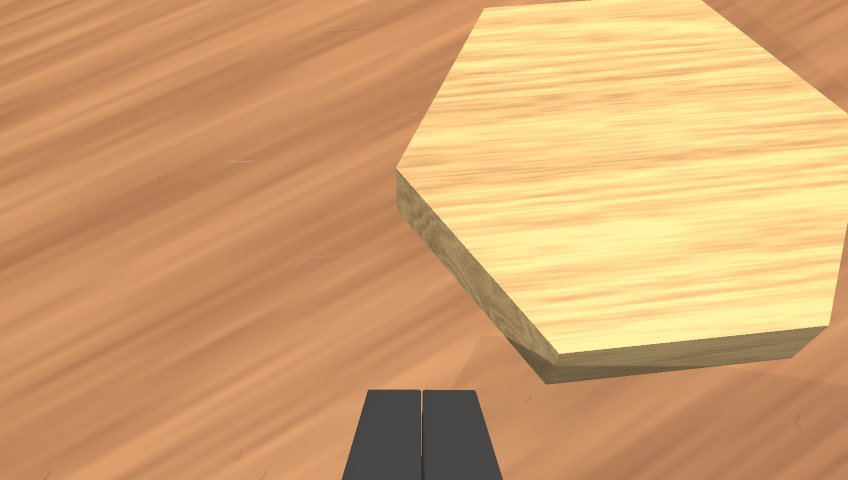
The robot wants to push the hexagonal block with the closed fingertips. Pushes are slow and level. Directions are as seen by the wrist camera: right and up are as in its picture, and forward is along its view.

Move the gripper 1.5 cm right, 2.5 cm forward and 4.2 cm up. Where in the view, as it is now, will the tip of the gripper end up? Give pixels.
(504, 185)

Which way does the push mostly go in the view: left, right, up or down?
up

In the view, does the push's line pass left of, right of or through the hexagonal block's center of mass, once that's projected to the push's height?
Left of it

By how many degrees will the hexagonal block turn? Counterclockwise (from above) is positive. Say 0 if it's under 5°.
-16

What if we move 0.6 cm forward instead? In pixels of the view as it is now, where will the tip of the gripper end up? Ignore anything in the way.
(421, 445)

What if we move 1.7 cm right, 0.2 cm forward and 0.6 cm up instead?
(531, 417)
